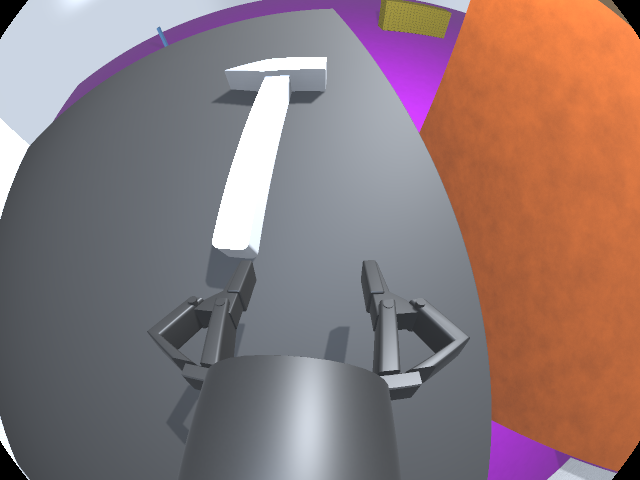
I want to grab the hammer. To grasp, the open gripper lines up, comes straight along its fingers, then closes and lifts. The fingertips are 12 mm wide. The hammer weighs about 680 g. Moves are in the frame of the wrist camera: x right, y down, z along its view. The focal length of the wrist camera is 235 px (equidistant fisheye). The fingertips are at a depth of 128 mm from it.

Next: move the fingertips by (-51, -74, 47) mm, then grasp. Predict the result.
It swings in the fingers, since they grip too far from its center of mass.

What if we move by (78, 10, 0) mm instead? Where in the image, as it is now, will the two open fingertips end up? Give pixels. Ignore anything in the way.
(391, 288) and (476, 281)

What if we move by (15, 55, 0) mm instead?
(284, 359) and (382, 358)

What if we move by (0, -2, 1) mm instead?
(254, 267) and (361, 267)

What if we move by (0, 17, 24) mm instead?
(265, 291) and (354, 291)
